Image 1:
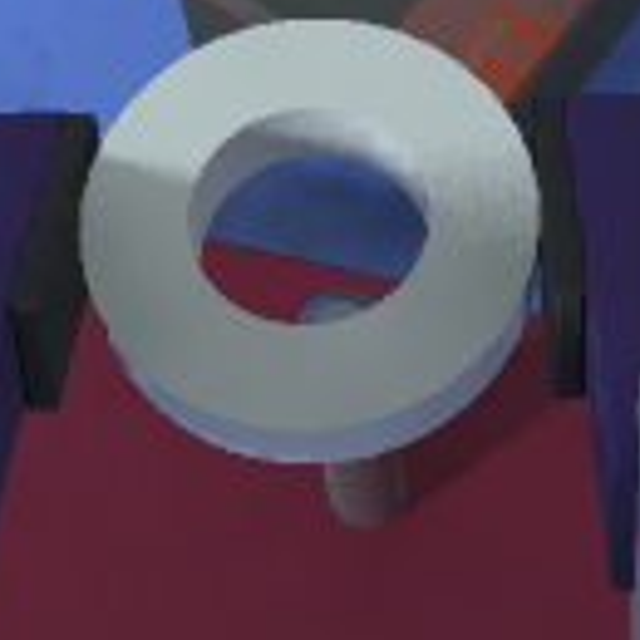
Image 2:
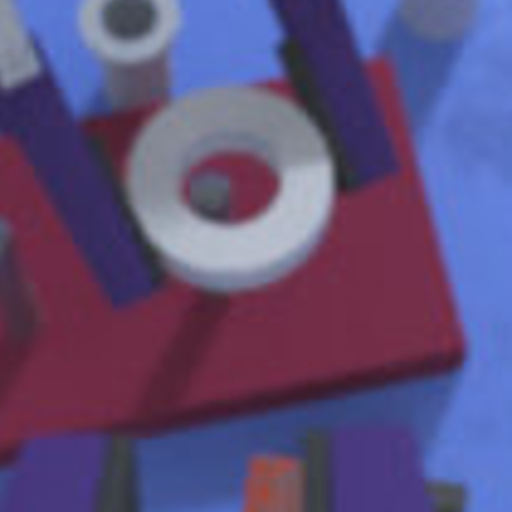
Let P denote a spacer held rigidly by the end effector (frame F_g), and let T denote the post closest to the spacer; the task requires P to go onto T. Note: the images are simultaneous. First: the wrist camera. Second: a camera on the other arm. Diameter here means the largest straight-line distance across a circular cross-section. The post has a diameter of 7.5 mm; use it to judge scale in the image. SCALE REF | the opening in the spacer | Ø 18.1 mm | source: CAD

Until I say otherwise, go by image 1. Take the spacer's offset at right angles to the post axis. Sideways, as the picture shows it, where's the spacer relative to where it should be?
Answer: Too far left

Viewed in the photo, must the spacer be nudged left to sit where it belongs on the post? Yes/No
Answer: No

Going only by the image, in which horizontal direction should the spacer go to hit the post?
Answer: Rightward

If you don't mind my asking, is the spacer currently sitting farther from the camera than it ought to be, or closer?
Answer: farther
